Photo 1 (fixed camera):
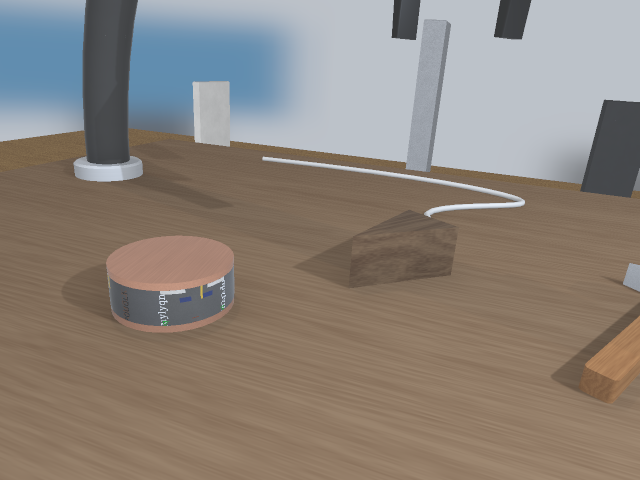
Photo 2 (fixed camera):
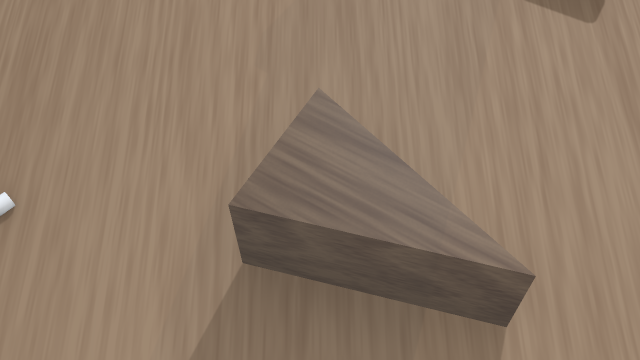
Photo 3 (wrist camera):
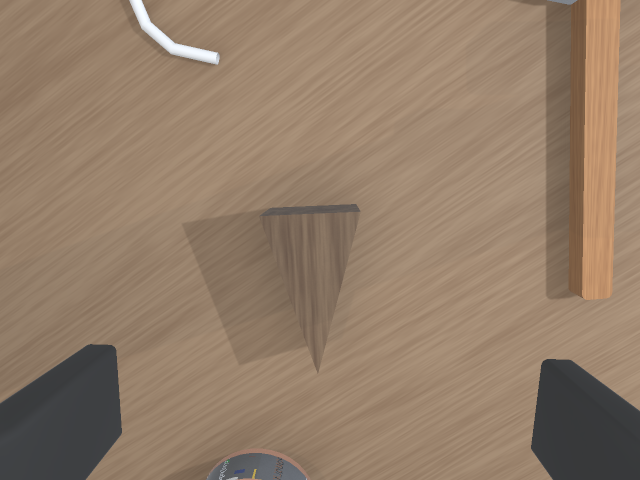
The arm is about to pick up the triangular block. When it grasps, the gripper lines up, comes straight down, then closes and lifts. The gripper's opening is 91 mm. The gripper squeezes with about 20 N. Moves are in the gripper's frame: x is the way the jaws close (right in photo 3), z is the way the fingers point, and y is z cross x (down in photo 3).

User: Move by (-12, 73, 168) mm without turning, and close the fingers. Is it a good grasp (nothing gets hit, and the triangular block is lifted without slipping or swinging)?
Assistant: Yes.

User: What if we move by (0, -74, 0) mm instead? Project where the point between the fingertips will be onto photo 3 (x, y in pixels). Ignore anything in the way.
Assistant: (334, 35)

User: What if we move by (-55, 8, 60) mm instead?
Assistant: (175, 324)
